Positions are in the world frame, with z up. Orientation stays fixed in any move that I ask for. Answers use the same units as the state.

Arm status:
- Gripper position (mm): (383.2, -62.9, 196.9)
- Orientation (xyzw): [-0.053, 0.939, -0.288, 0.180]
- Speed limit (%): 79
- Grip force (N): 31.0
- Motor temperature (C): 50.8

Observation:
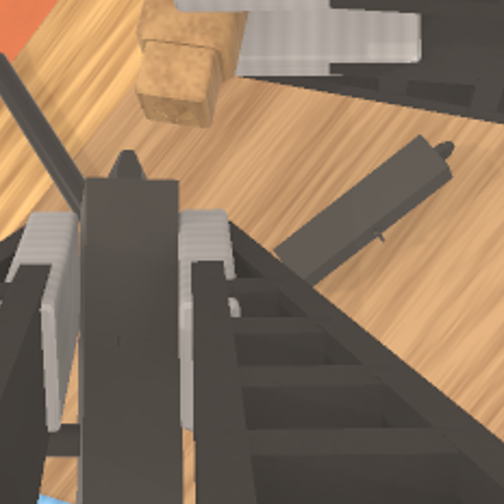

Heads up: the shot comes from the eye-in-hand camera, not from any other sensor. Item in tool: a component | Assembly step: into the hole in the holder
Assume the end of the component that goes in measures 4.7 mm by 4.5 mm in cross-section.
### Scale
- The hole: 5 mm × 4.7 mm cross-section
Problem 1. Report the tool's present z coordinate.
196.9
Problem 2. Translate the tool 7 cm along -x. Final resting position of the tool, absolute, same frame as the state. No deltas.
(313.2, -62.9, 196.9)
